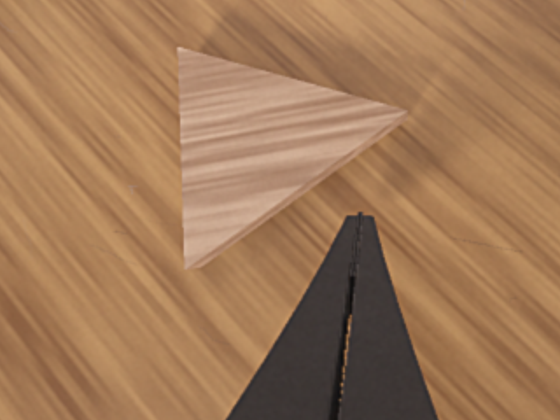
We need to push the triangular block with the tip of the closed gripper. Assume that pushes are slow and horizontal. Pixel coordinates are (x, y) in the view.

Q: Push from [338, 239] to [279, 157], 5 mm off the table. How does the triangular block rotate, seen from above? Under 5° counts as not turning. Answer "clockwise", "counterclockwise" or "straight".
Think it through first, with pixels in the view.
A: In the view, it goes mostly up.
The center of mass is at [263, 140].
The push's line passes through the center of mass.
Pushing up, through the center of mass, slides it with almost no turn.
Answer: straight
